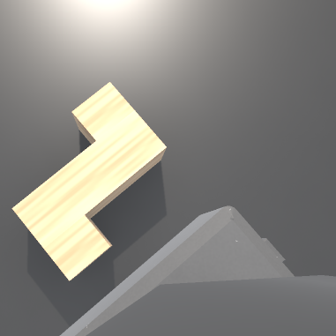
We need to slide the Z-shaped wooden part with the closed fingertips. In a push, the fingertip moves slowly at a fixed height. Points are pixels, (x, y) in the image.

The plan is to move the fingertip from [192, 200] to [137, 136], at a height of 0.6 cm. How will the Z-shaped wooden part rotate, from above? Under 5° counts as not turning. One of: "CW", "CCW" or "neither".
CCW
